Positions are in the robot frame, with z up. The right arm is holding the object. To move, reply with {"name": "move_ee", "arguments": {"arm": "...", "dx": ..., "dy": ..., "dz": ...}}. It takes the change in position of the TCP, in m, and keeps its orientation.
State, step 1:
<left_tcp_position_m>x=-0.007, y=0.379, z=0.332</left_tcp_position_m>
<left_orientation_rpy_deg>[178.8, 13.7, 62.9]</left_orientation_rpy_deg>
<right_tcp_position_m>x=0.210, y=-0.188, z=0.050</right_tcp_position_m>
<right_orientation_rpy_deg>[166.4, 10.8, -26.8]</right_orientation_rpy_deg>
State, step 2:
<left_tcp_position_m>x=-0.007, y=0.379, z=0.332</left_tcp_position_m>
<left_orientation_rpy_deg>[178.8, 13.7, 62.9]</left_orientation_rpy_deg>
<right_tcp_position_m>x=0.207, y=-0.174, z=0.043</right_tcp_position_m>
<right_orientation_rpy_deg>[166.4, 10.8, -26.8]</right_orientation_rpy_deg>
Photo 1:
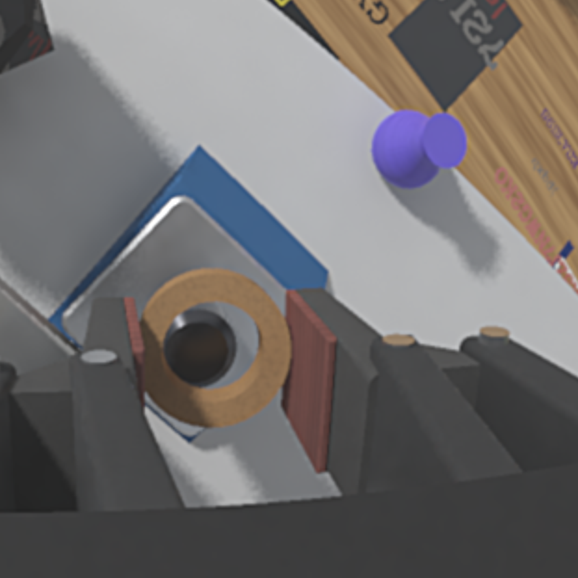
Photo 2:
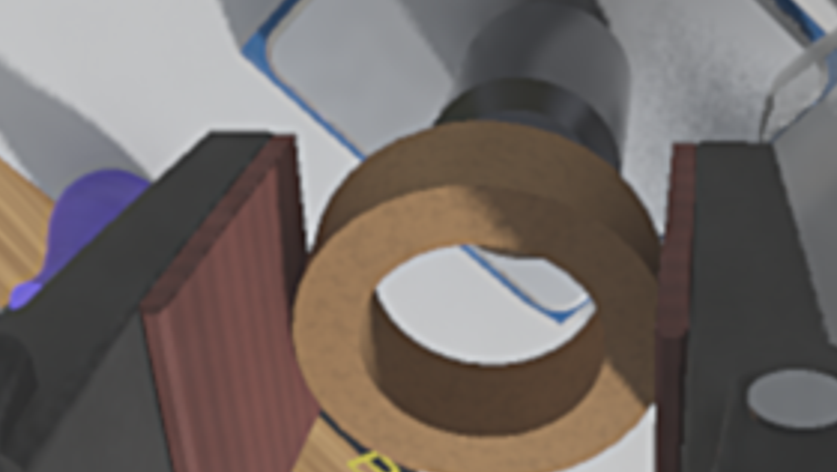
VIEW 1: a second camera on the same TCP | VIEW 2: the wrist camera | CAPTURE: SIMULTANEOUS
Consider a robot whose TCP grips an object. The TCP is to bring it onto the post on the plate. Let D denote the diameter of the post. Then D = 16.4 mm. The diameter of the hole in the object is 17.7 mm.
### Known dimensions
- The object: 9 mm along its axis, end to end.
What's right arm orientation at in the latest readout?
[166.4, 10.8, -26.8]
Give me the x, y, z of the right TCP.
x=0.207, y=-0.174, z=0.043
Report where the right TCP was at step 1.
x=0.210, y=-0.188, z=0.050
